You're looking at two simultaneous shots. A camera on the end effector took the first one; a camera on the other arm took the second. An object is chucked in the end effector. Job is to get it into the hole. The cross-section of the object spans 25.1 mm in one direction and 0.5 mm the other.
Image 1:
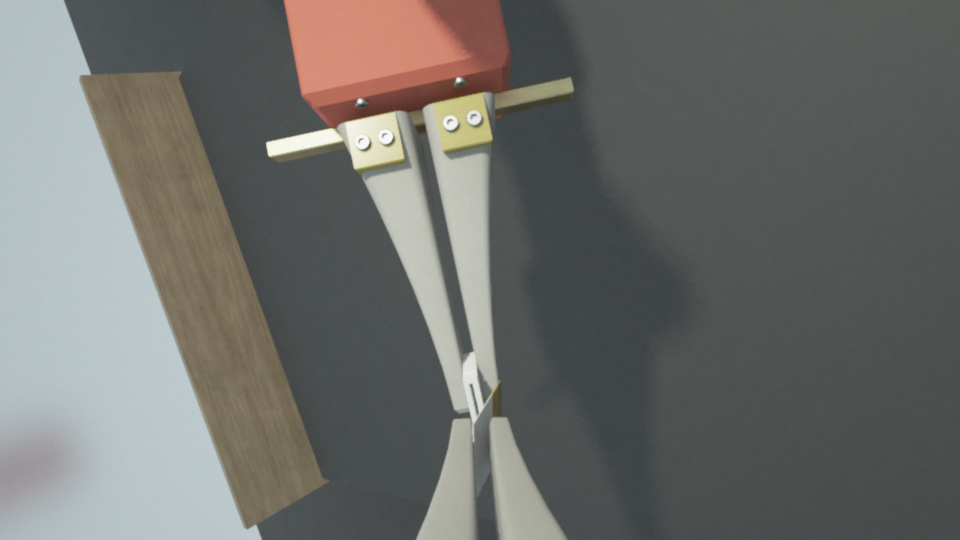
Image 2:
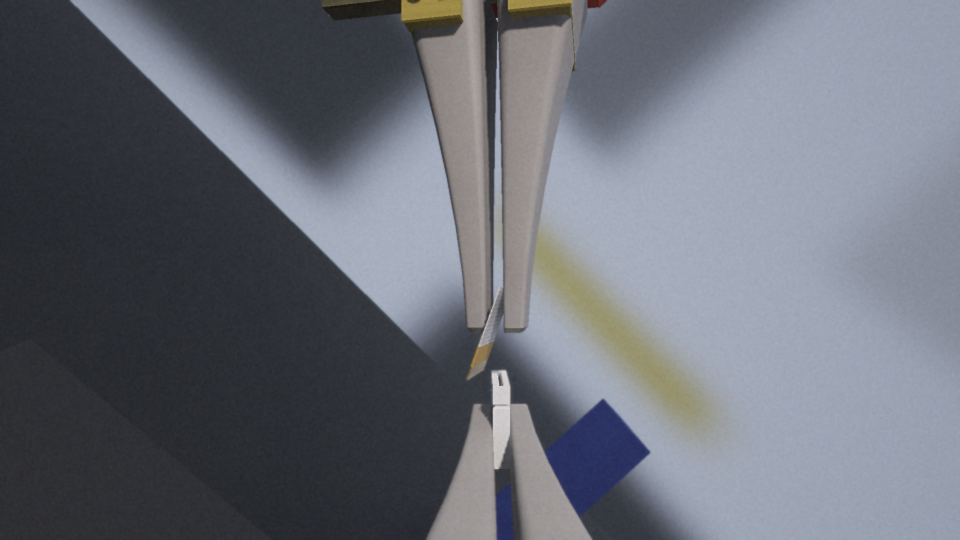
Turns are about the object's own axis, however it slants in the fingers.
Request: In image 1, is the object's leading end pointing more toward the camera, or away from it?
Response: away
